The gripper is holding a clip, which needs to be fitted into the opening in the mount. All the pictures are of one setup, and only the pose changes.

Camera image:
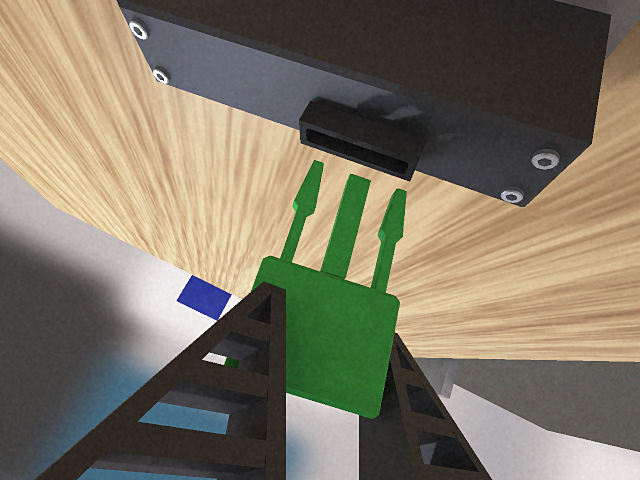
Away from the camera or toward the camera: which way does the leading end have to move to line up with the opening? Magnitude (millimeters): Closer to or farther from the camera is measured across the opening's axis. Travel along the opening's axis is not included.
0 mm
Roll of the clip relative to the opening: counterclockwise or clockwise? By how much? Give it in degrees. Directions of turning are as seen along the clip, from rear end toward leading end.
clockwise, 10°
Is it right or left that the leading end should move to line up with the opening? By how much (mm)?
left, 4 mm
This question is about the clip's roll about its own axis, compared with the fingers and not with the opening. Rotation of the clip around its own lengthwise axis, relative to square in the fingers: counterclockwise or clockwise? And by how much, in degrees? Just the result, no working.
counterclockwise, 26°
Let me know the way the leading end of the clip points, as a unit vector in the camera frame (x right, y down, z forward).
[0.27, -0.88, 0.39]

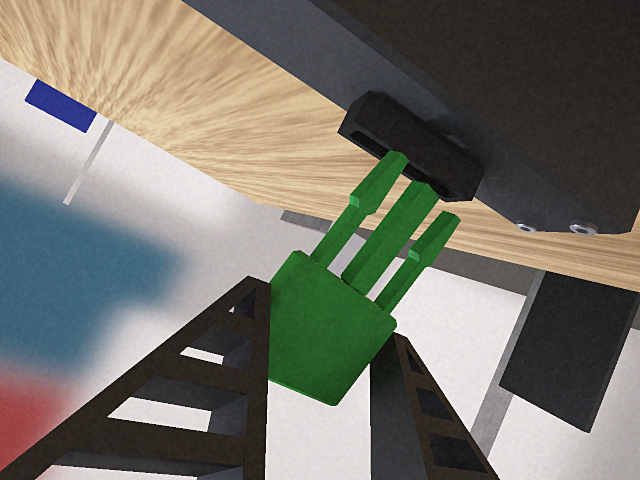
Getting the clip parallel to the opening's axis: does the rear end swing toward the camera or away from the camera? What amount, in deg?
toward, 3°
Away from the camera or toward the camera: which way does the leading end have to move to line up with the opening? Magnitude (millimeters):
toward, 1 mm
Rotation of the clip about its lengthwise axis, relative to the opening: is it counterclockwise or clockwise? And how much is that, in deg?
clockwise, 14°
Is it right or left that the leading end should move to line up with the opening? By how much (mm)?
left, 6 mm
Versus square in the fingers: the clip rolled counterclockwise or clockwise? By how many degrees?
clockwise, 3°
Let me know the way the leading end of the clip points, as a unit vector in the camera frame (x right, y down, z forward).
[0.61, -0.80, 0.00]

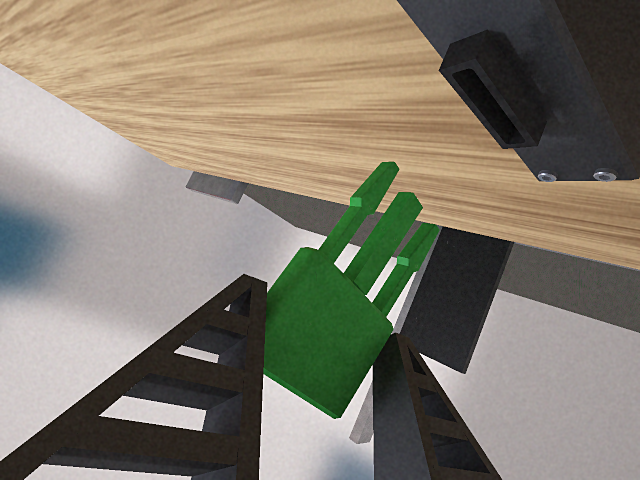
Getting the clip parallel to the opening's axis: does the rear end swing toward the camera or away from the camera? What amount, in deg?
away, 11°
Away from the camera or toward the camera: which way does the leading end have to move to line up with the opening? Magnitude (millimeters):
toward, 5 mm
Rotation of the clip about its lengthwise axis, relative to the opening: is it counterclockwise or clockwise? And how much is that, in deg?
clockwise, 1°
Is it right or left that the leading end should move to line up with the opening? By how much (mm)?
right, 9 mm
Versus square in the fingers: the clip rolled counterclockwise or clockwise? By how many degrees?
clockwise, 7°
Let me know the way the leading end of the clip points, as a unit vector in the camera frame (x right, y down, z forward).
[0.56, -0.77, 0.28]

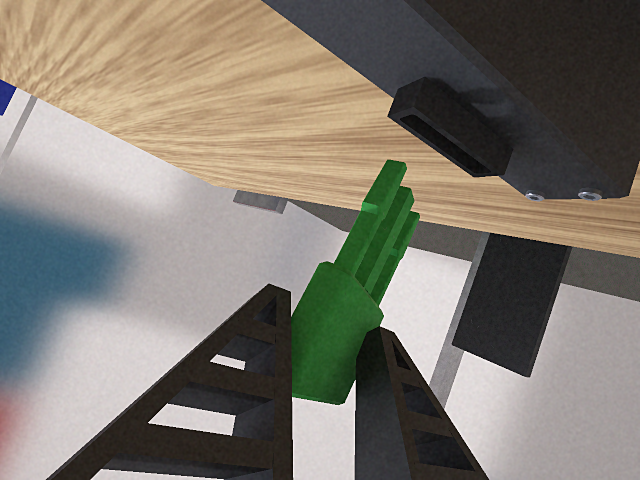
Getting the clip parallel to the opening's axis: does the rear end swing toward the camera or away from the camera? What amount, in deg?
away, 10°
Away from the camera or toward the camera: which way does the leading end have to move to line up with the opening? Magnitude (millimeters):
toward, 3 mm
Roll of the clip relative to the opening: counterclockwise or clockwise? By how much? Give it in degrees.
clockwise, 33°
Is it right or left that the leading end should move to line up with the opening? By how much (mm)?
right, 5 mm
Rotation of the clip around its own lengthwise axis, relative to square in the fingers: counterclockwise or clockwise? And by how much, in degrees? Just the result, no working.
clockwise, 31°
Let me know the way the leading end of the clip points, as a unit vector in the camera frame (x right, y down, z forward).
[0.46, -0.85, 0.25]

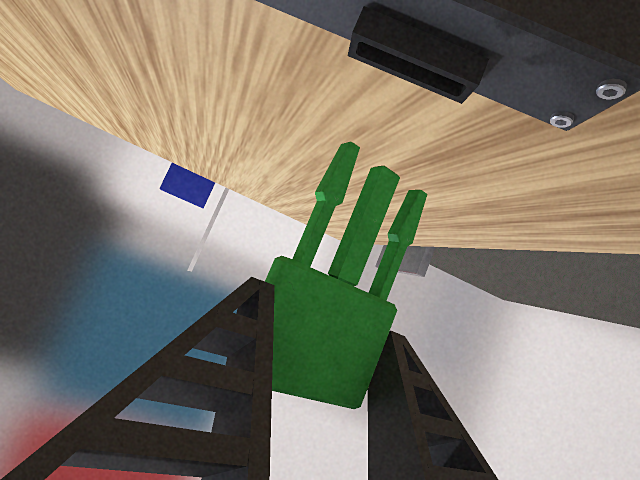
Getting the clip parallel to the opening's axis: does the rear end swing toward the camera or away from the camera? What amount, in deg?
0°
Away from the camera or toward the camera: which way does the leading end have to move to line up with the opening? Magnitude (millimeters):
away, 2 mm
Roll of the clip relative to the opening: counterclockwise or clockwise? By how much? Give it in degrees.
clockwise, 28°
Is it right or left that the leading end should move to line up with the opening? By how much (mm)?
left, 4 mm
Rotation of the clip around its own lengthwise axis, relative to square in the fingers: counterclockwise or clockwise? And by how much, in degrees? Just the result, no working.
0°
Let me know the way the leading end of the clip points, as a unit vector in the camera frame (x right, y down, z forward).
[0.38, -0.92, 0.12]

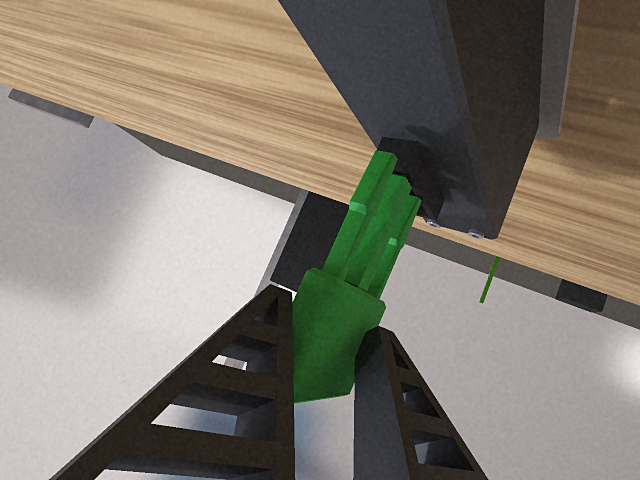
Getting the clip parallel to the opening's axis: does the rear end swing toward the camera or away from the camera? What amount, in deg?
0°
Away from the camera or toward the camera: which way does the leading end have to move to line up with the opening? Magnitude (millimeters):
away, 12 mm
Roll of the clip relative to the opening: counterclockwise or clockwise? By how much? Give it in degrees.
clockwise, 1°
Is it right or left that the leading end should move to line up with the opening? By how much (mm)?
right, 3 mm
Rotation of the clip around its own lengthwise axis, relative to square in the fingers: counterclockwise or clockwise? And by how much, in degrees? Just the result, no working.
clockwise, 29°
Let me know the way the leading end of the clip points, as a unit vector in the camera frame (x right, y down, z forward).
[0.41, -0.91, 0.10]

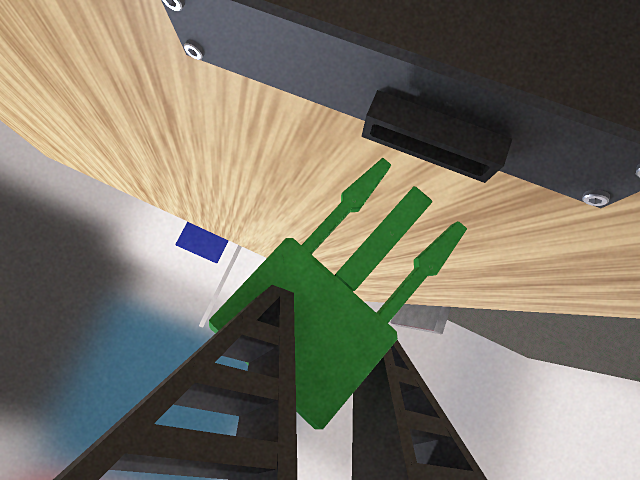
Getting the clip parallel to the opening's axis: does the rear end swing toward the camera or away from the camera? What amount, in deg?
0°
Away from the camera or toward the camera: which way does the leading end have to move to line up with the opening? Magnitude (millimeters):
toward, 1 mm
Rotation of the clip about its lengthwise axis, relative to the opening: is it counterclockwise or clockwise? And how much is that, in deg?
clockwise, 3°
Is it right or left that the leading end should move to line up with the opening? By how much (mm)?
left, 2 mm
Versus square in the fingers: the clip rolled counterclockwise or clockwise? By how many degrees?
counterclockwise, 33°
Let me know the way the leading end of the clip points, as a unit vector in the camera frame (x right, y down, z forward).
[0.67, -0.73, 0.15]

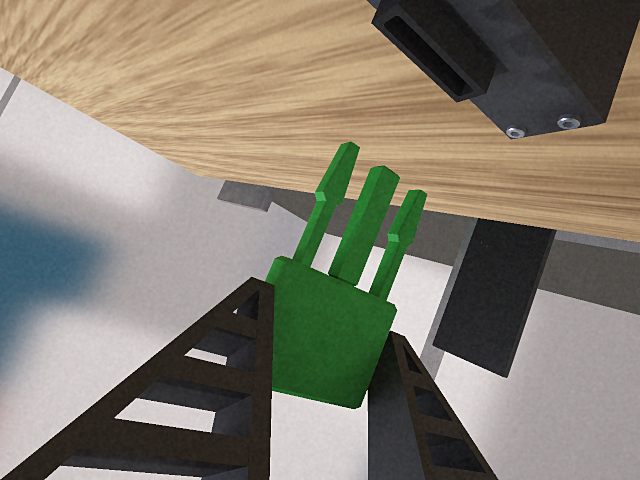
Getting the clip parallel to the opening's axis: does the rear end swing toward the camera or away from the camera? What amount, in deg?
0°
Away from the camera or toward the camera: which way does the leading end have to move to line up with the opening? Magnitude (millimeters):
0 mm
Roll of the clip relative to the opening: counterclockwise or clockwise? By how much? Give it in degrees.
0°
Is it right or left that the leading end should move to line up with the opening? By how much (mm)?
0 mm
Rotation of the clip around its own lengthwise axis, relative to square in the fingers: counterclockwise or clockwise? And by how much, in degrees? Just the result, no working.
0°
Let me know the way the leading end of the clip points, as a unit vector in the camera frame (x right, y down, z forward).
[0.38, -0.92, 0.12]
